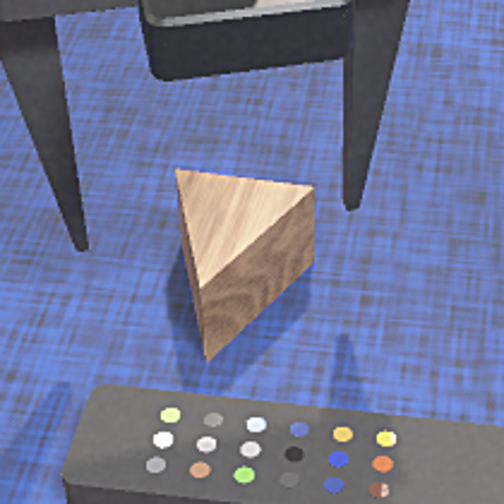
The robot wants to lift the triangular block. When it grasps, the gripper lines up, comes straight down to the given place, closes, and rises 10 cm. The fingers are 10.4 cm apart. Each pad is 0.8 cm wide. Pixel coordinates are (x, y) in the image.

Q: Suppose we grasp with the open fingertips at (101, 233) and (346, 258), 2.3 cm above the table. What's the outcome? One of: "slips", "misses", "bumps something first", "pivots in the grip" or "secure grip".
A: secure grip
